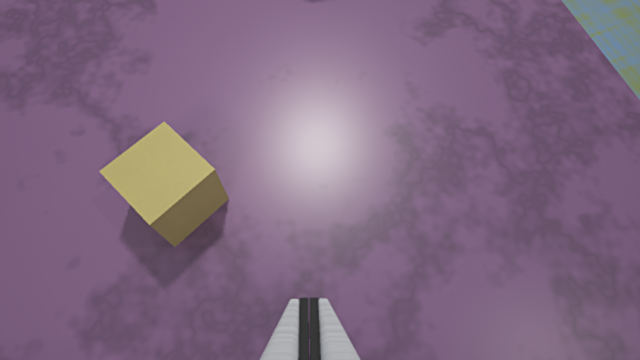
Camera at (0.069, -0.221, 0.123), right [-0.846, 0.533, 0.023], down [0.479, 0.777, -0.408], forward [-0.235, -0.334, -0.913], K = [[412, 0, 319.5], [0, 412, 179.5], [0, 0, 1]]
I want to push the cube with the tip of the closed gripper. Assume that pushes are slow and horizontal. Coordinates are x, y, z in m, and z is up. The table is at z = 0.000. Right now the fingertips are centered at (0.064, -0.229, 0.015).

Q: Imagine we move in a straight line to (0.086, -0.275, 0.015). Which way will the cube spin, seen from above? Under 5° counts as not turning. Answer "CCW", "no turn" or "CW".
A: CW

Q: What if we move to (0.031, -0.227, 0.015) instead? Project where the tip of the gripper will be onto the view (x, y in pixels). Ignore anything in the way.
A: (420, 261)
